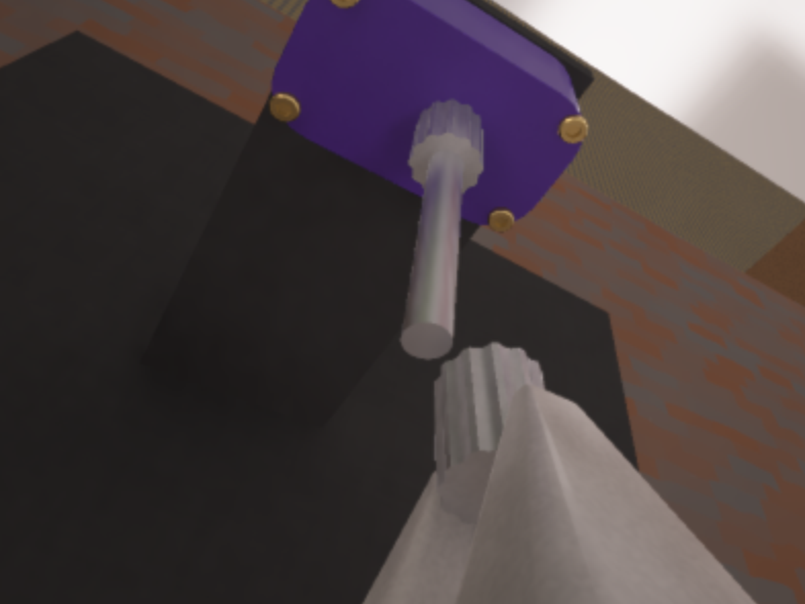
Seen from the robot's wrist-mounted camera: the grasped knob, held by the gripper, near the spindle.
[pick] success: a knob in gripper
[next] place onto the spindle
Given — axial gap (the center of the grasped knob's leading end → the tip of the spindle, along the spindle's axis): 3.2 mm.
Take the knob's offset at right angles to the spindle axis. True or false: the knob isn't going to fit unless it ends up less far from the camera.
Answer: True

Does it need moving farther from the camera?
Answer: No.

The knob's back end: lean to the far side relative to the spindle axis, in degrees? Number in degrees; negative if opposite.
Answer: -3.3

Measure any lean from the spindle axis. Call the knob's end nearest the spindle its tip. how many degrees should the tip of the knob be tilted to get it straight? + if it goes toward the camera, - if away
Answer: +3.3°

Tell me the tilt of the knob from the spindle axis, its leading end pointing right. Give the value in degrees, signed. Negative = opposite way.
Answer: -5.2

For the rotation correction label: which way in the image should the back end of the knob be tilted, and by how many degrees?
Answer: Left, 5.2°
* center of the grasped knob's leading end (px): (488, 383)
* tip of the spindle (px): (426, 341)
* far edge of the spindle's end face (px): (426, 358)
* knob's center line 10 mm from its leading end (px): (496, 443)
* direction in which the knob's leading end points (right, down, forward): [-0.12, -0.50, 0.86]
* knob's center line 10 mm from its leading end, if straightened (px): (488, 446)
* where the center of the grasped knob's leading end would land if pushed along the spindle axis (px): (488, 366)
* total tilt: 6.2 deg
